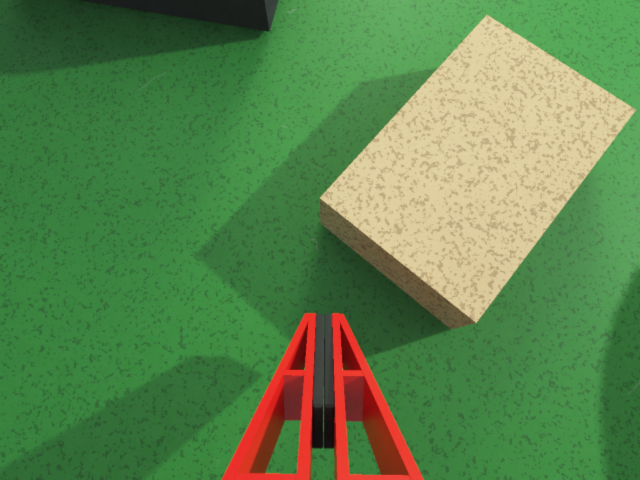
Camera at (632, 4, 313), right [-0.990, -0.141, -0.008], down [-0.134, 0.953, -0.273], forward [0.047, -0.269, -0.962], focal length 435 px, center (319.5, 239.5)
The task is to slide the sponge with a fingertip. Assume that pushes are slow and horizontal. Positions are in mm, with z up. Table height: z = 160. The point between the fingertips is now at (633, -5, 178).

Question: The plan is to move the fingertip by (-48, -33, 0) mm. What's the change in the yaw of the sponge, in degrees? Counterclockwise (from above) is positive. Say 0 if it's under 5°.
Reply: 21

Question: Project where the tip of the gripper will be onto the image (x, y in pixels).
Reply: (489, 248)

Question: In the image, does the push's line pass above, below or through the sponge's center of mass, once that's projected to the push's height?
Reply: Below it

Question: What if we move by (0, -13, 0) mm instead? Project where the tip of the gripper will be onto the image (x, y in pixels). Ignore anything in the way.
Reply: (329, 290)
